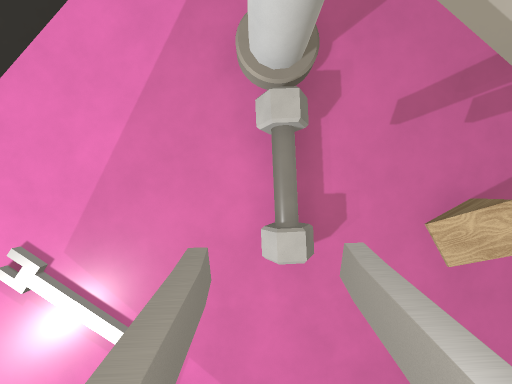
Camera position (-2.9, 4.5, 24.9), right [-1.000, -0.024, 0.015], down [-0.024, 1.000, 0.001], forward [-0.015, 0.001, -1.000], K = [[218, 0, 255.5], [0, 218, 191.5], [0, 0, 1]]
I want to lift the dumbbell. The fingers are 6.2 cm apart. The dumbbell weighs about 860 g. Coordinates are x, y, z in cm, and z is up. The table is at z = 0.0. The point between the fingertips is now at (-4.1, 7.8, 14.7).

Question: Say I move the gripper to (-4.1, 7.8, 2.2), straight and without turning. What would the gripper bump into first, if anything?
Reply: The dumbbell
